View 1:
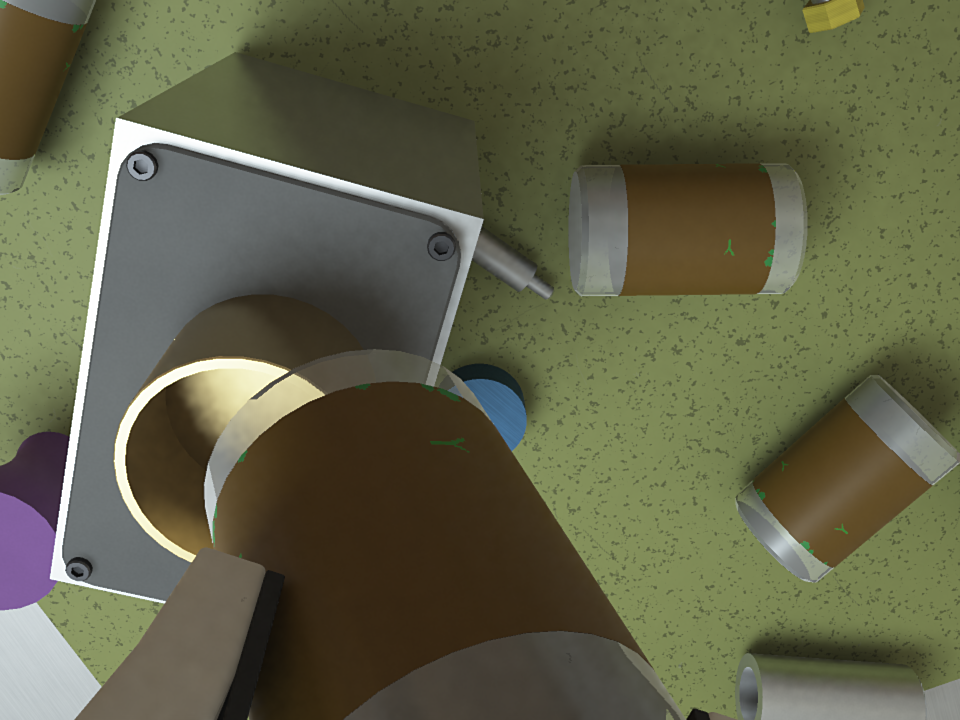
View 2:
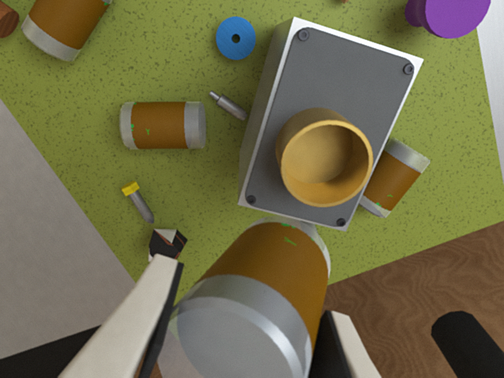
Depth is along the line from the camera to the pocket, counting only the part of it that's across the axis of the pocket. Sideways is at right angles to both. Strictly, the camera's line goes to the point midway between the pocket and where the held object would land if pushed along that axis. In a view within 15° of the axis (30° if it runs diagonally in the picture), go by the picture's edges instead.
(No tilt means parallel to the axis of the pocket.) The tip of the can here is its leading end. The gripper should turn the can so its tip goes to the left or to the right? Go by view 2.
So the tip goes to the left.
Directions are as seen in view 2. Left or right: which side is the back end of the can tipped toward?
Left
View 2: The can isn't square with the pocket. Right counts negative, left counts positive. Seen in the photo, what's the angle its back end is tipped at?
15°
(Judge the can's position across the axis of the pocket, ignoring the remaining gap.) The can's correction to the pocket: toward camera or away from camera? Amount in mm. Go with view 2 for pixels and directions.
Toward camera, 15.4 mm.
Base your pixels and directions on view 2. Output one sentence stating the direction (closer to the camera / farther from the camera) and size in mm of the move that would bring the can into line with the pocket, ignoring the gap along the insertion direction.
Move it 15.4 mm closer to the camera.
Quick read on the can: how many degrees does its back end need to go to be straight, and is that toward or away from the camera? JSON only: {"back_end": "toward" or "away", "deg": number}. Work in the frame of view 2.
{"back_end": "away", "deg": 15}
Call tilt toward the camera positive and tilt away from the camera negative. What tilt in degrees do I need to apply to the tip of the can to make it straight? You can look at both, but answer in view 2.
+15°
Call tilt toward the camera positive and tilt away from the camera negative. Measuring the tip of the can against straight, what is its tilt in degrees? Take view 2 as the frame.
-15°
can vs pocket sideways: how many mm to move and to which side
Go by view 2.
37.7 mm, right
